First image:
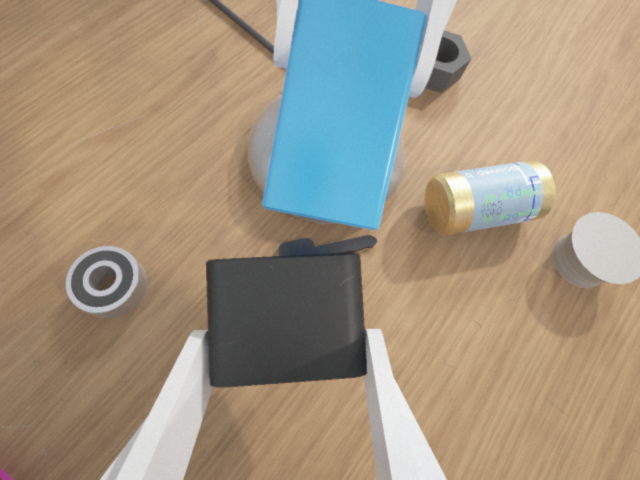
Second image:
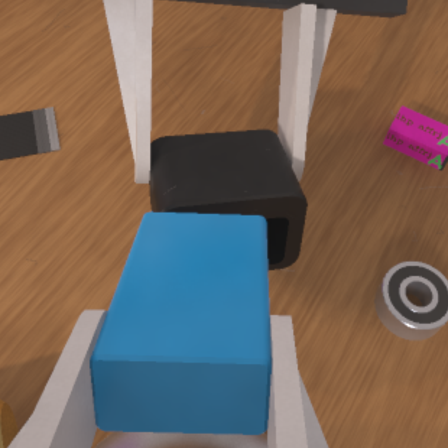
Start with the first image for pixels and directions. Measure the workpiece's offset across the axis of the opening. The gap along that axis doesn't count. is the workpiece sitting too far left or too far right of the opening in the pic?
too far right

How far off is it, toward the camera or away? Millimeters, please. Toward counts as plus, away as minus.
+14.8 mm

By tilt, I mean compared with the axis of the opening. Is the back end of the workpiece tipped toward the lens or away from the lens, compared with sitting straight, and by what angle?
Toward the lens, 14°

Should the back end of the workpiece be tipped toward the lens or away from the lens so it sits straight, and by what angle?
Away from the lens, 14°

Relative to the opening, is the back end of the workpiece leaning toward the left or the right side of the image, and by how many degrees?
Toward the right side, 14 degrees
